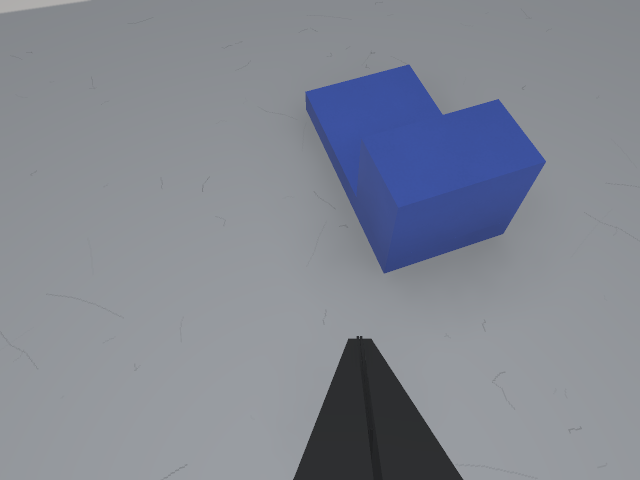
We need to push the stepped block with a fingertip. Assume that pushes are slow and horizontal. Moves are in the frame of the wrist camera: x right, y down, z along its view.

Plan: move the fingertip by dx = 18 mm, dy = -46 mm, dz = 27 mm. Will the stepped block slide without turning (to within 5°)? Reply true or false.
true

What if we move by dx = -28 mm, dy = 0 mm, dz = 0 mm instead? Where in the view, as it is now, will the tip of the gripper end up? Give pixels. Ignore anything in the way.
(272, 357)

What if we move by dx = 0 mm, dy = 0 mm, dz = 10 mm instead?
(356, 350)
